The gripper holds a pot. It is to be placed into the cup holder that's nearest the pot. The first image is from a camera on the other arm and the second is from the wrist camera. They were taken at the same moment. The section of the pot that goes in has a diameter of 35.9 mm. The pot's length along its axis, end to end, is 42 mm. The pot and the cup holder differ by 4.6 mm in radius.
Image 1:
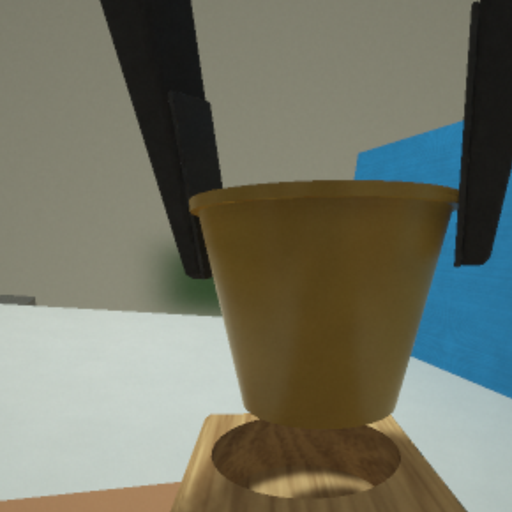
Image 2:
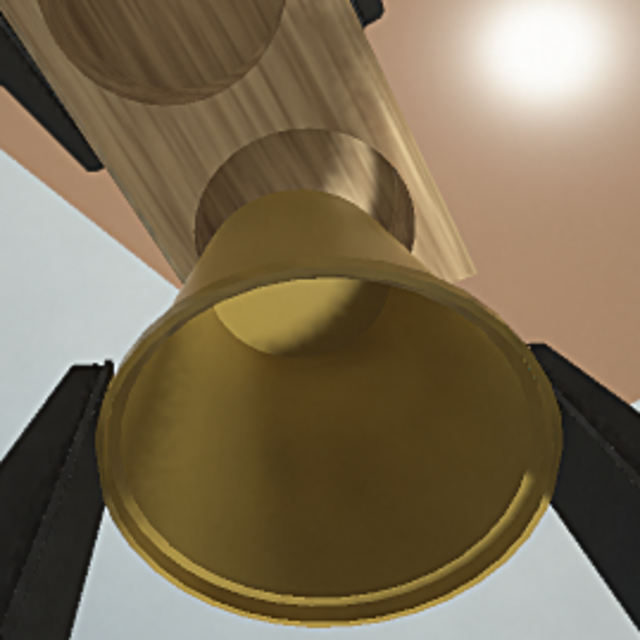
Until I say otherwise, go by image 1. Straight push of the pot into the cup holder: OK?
Yes. It's lined up and straight, so guide it straight in.
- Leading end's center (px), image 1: (318, 399)
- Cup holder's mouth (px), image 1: (304, 447)
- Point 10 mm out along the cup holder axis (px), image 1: (305, 409)
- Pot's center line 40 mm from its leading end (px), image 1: (322, 215)
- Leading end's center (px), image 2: (298, 278)
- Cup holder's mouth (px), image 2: (304, 234)
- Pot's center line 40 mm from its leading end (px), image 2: (322, 454)
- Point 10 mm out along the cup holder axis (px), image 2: (308, 258)
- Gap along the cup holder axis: 11.7 mm
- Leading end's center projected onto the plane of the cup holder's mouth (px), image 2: (294, 249)
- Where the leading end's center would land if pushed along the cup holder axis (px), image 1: (317, 444)
